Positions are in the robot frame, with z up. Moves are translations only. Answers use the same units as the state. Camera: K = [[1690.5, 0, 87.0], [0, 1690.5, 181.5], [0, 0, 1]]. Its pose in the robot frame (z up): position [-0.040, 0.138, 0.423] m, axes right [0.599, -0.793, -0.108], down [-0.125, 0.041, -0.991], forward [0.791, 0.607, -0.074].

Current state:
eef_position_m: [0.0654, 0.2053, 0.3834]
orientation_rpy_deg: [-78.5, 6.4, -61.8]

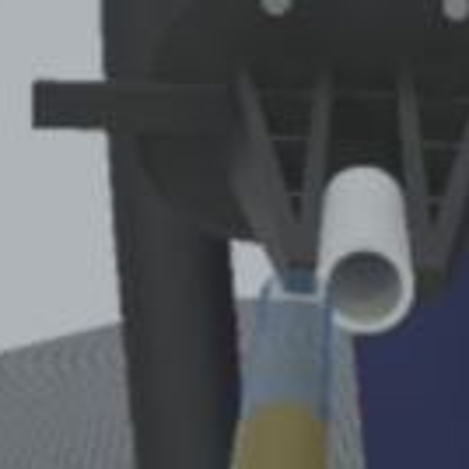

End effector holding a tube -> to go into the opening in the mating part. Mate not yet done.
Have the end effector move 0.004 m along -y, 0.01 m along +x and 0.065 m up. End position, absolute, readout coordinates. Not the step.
[0.0754, 0.2013, 0.4484]
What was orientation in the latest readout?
[-78.5, 6.4, -61.8]
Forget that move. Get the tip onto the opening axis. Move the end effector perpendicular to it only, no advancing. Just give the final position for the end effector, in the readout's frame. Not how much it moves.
[0.0690, 0.1993, 0.3795]
